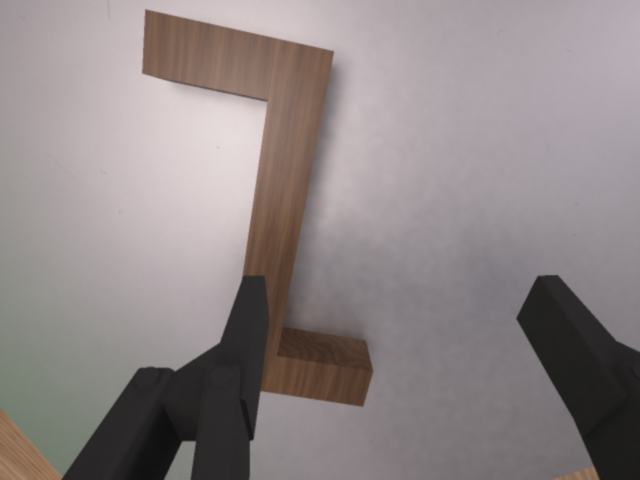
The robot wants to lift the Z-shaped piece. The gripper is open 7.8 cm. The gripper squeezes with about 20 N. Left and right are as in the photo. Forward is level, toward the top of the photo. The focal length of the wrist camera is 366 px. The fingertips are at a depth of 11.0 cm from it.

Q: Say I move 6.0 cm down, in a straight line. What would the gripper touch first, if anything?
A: The Z-shaped piece

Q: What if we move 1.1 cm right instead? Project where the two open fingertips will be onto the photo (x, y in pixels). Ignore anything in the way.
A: [305, 298] and [563, 298]

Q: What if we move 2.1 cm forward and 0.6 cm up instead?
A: [261, 237] and [552, 237]

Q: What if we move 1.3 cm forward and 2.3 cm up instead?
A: [252, 294] and [588, 293]

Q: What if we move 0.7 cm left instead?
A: [245, 299] and [504, 298]

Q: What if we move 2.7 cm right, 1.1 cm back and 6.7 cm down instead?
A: [341, 255] and [502, 255]

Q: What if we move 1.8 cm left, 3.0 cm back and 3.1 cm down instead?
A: [234, 331] and [426, 330]
